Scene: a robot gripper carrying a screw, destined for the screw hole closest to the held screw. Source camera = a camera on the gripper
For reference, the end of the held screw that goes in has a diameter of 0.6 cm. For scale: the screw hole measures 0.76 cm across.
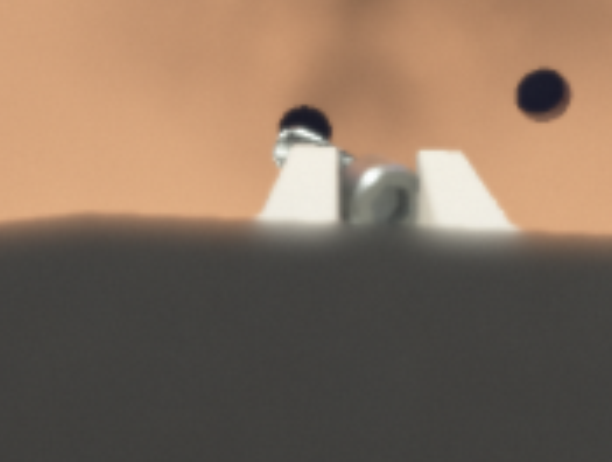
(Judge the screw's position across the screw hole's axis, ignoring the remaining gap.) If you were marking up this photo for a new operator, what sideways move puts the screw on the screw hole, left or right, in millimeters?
Right, 1 mm
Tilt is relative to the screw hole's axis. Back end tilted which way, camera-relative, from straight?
Toward the camera.
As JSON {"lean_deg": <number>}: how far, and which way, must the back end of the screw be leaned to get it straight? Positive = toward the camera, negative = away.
{"lean_deg": -5}
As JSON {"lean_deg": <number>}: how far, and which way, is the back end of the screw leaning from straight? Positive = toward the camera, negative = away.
{"lean_deg": 5}
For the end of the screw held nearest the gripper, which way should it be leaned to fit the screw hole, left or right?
left
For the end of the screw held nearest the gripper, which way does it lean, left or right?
right
